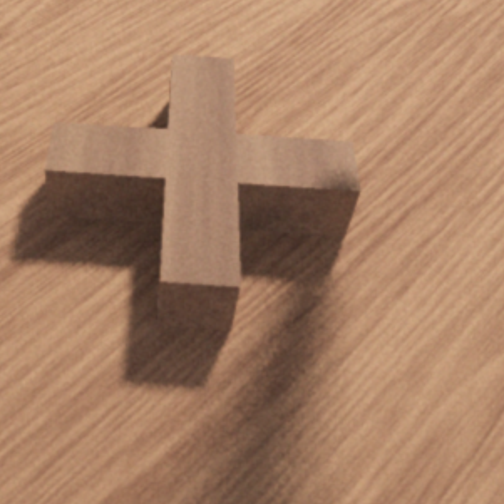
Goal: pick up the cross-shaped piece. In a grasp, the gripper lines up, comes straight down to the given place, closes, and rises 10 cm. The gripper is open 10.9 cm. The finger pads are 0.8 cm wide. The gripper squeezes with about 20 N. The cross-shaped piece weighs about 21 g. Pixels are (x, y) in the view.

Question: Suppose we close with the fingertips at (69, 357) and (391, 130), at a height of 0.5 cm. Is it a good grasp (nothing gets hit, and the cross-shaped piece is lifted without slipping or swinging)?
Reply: Yes.
